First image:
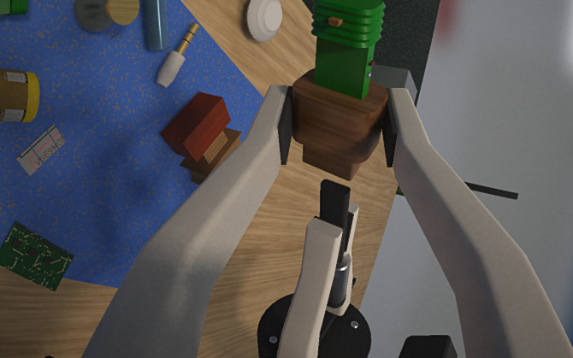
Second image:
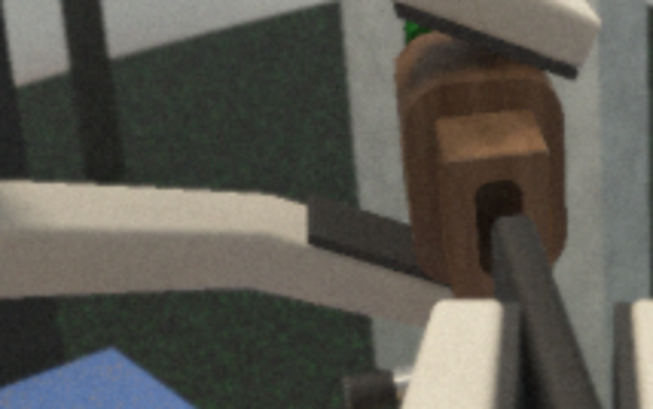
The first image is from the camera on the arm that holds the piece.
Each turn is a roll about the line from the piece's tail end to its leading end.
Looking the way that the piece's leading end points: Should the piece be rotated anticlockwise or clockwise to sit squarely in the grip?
anticlockwise
